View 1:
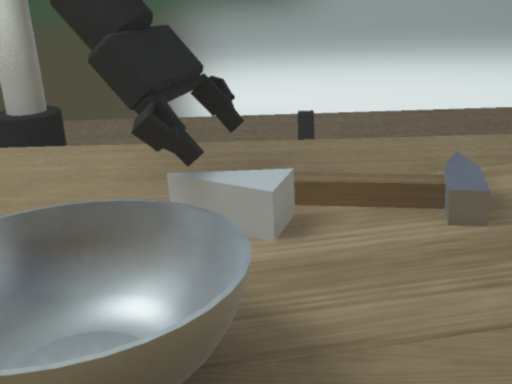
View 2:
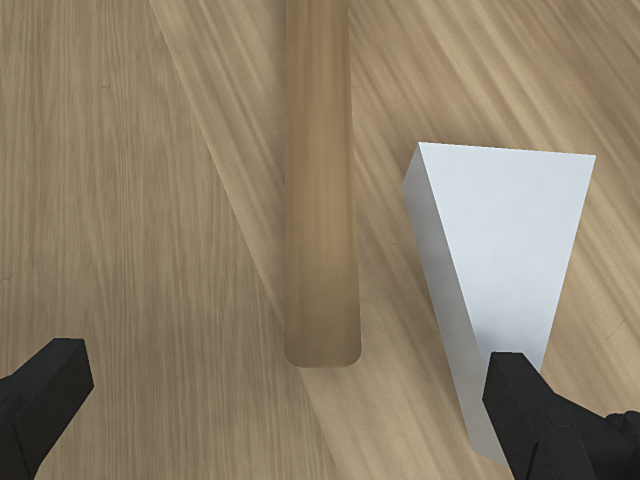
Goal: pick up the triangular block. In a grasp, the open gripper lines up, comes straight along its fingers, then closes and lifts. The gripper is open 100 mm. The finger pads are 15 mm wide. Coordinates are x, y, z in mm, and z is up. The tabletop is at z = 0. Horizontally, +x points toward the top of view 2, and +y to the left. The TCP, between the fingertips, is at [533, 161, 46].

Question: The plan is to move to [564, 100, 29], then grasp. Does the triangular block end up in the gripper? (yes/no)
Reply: yes
